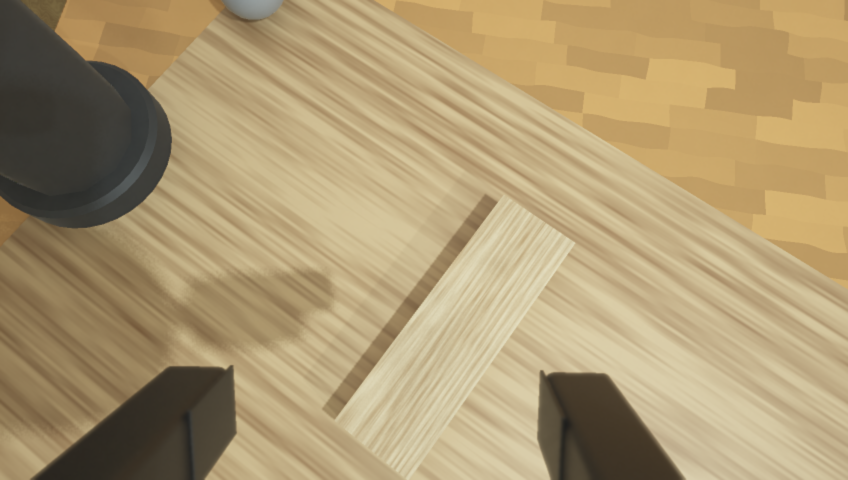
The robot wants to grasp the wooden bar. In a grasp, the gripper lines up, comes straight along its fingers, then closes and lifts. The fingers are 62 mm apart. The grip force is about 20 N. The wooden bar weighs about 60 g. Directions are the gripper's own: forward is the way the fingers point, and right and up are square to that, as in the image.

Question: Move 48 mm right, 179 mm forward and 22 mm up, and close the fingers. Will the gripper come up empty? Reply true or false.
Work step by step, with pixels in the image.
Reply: Open fingertips: (451, 206) and (575, 208)
Their height above the table: 13 mm
Way in: clear.
The fingers overlap it by 9 mm from their tips.
They meet a corner or a slope.
That's too steep for friction to hold.
Answer: true

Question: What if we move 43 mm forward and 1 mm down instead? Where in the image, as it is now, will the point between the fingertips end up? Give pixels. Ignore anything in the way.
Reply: (399, 336)

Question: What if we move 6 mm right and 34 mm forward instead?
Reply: (418, 346)

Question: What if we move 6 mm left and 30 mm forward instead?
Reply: (371, 350)
